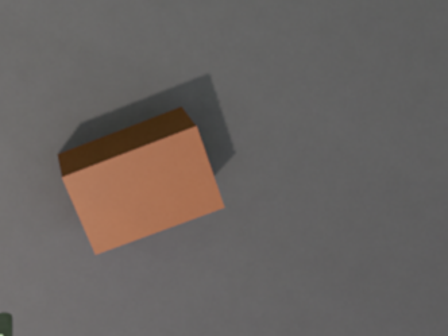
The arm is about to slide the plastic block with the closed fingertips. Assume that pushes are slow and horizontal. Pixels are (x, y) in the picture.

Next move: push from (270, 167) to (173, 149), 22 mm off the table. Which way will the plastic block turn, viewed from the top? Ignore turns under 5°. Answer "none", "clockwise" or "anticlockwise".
anticlockwise
